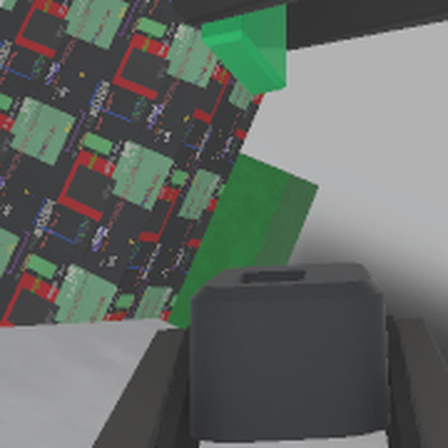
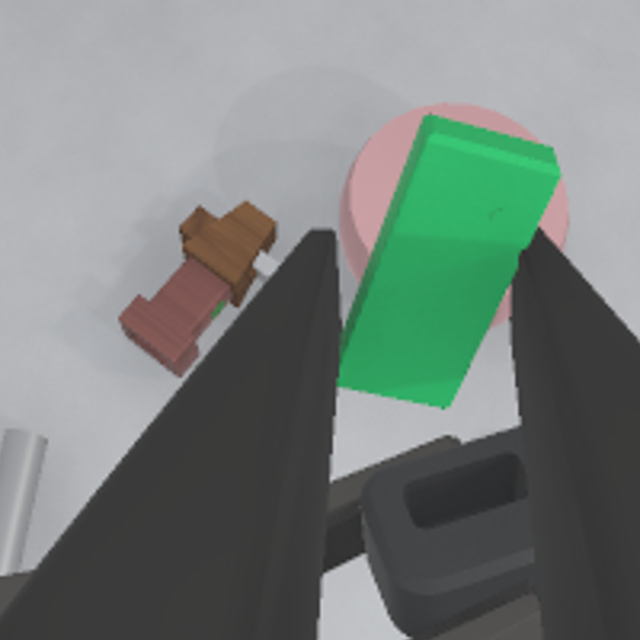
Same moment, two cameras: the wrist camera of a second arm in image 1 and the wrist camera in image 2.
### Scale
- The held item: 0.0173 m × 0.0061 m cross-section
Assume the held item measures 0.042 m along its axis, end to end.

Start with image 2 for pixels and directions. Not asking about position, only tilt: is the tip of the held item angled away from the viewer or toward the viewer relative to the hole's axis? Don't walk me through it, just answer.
Toward
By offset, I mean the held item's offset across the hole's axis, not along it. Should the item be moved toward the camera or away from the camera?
away from the camera
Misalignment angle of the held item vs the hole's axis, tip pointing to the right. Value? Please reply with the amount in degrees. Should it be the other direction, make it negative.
-19
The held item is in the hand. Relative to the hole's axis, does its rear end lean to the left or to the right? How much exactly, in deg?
19° right
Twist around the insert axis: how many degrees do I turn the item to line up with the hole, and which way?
18°, counterclockwise
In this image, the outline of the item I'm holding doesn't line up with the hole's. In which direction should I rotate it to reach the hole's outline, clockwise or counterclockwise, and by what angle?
Counterclockwise, 18°.
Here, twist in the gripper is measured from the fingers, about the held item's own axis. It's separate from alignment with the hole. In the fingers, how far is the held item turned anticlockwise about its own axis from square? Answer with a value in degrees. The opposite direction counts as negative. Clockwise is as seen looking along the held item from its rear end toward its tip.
3
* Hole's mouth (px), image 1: (271, 276)
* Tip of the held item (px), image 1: (246, 69)
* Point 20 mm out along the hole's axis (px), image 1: (268, 138)
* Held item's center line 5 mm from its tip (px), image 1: (246, 38)
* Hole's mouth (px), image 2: (467, 490)
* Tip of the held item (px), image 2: (389, 387)
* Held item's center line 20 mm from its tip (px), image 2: (434, 281)
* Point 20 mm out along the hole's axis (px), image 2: (470, 415)
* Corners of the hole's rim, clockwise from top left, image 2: (397, 485), (515, 449), (538, 494), (417, 532)
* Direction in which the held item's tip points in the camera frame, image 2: [-0.31, 0.75, 0.58]
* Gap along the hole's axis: 29 mm
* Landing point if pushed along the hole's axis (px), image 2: (395, 499)
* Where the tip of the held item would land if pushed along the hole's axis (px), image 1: (249, 283)
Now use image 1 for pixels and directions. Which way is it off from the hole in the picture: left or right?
Left
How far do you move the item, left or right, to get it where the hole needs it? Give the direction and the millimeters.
3 mm right
